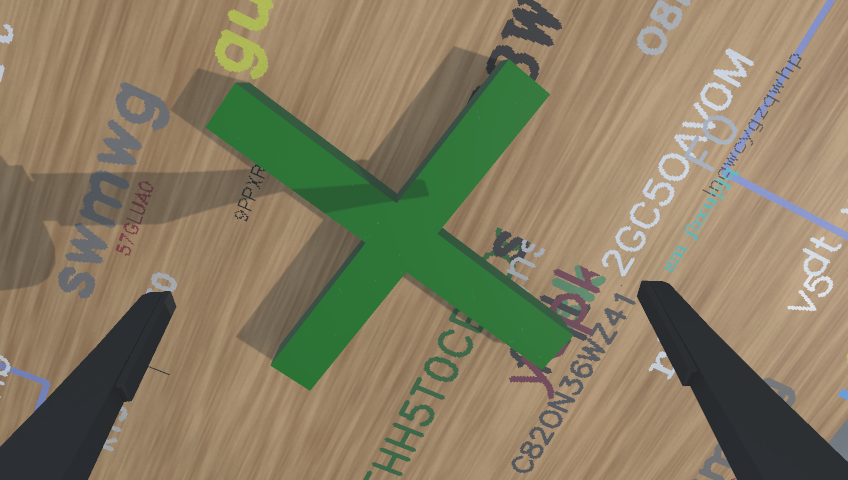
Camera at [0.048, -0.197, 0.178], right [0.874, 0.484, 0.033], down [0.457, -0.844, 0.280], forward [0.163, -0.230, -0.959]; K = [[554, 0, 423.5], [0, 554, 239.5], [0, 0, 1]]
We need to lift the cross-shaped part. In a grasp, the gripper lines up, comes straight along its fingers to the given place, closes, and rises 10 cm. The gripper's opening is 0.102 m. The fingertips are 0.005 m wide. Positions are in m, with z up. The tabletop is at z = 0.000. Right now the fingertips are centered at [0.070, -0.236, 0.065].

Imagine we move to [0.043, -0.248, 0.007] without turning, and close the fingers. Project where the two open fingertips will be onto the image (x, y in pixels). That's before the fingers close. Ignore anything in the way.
[150, 219] and [474, 213]

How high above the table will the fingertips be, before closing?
0.007 m

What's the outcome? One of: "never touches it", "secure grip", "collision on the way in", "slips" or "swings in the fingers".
secure grip

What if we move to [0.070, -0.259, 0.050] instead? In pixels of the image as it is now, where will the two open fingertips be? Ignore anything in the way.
[162, 350] and [565, 340]

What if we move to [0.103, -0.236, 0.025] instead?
[332, 295] and [673, 288]
